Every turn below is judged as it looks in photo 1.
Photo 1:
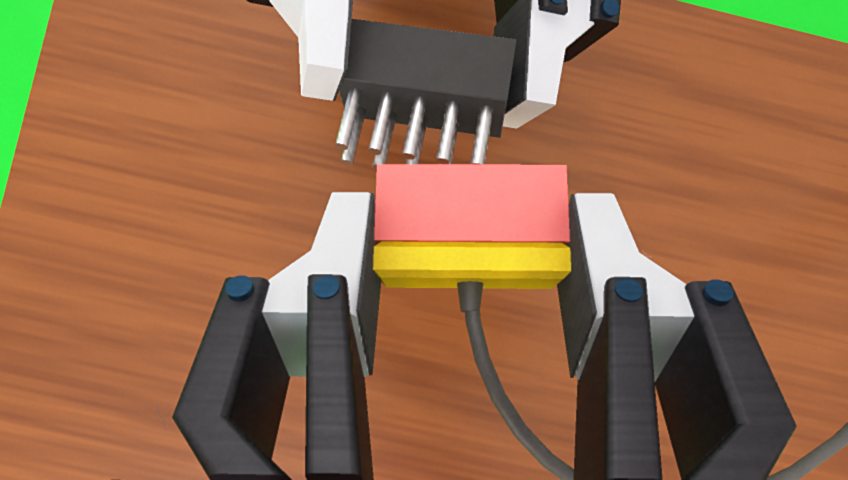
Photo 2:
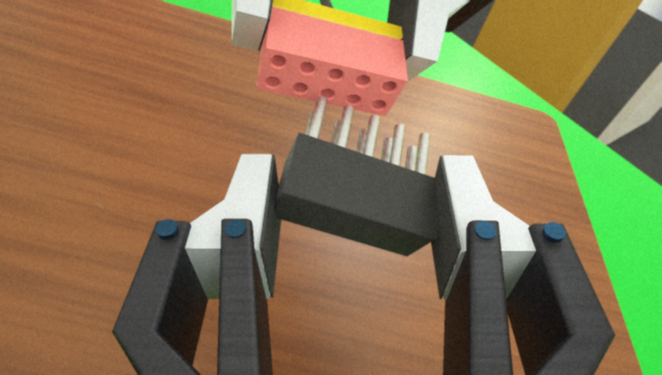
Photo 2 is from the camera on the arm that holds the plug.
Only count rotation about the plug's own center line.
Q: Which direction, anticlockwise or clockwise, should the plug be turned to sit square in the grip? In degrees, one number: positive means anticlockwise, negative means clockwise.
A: -18

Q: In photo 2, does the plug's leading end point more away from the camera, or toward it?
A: away
